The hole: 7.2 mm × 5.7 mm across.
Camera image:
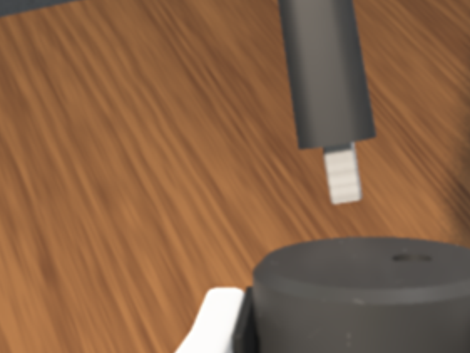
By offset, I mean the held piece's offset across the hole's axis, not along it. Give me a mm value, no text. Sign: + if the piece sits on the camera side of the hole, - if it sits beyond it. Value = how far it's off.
-32.5

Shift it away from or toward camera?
Toward

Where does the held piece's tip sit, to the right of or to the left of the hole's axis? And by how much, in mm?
Left, 13.1 mm

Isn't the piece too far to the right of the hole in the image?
No

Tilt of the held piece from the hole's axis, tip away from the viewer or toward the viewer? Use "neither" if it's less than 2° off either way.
neither

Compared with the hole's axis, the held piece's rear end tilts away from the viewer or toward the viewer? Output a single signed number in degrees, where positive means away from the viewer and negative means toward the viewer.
0
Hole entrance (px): [412, 258]
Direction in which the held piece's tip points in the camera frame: [0.15, 0.94, 0.30]
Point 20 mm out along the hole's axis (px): [415, 146]
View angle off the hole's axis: 77°
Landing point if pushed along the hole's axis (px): [346, 224]
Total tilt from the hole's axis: 9°
